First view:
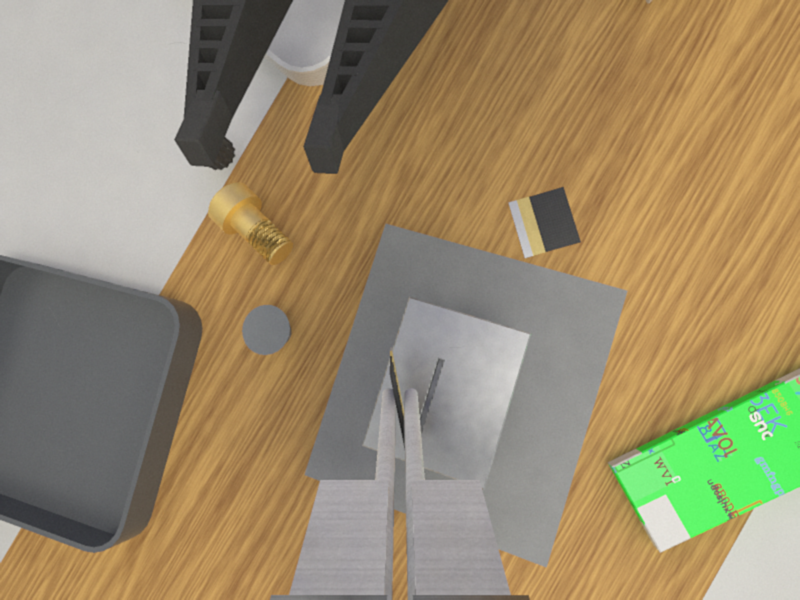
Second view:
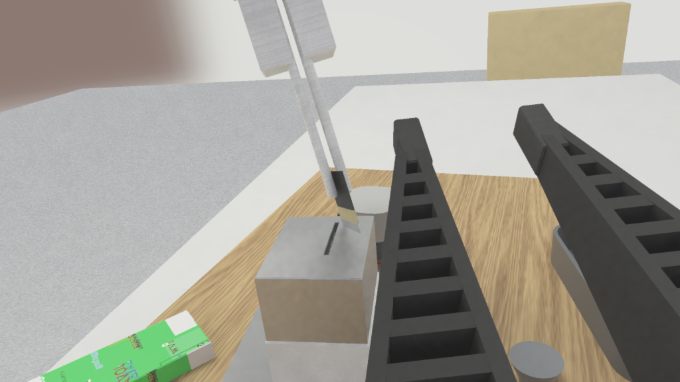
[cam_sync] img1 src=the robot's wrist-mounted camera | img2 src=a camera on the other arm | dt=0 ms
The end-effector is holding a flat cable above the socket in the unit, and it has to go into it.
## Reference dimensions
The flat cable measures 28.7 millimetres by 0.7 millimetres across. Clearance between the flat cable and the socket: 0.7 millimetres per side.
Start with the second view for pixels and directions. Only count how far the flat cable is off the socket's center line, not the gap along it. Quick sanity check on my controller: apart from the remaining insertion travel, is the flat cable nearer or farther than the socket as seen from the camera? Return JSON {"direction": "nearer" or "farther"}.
{"direction": "nearer"}
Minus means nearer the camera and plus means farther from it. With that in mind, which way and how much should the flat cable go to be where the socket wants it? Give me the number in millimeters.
+4 mm
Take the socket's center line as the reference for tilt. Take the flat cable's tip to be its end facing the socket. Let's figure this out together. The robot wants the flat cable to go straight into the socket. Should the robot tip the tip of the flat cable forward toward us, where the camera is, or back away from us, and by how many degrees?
Back away from us, 17 degrees.
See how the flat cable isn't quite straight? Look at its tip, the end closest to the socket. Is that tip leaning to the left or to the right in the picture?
Right
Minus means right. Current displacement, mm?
-10 mm
